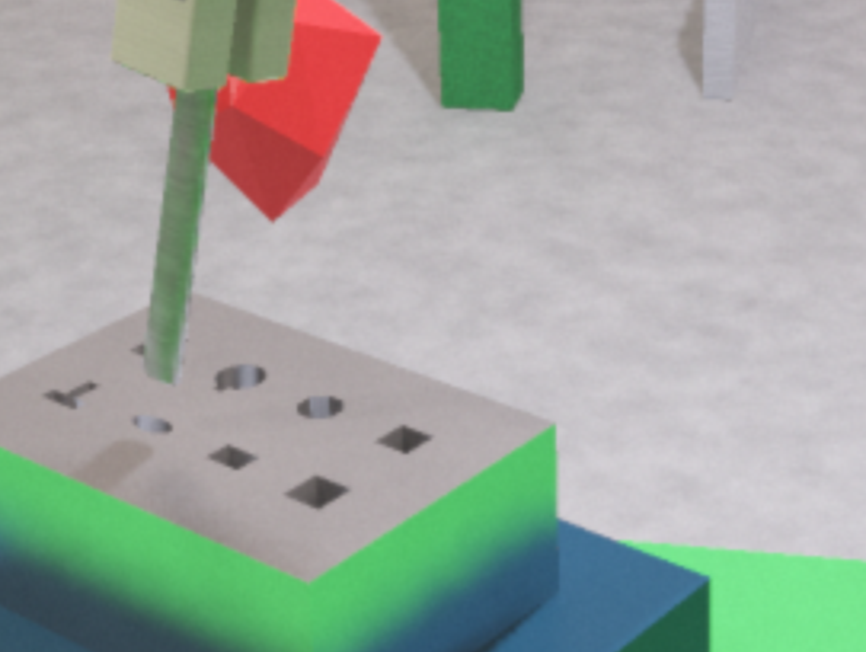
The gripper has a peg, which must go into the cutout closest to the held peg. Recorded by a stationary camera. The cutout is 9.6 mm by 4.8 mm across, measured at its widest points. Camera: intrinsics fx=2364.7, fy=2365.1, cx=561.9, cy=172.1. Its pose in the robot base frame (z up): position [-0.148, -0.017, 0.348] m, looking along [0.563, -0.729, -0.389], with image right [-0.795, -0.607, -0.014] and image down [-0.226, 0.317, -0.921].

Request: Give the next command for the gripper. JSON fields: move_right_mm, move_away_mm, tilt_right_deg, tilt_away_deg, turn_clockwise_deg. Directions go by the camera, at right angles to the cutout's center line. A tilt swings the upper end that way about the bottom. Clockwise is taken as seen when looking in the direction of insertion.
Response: {"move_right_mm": -2.3, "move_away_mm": 2.7, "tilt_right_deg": -11, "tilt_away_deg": -3, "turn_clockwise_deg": -2}
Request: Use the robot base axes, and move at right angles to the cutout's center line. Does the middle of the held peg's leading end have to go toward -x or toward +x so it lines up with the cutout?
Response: +x
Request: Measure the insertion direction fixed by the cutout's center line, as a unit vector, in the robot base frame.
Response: [0.00, 0.00, -1.00]
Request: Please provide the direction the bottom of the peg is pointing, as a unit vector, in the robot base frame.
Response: [0.09, 0.18, -0.98]
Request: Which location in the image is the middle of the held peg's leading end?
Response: (160, 377)
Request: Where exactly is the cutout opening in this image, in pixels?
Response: (152, 424)
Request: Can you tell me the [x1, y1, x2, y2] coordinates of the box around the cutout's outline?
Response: [131, 415, 173, 433]
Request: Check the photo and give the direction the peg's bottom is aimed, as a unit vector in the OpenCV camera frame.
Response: [-0.17, 0.94, 0.30]
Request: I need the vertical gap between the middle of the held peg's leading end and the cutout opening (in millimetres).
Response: 10.7 mm
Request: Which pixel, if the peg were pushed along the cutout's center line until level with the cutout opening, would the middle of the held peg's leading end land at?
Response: (165, 430)
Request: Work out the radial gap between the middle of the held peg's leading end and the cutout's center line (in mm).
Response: 3.5 mm
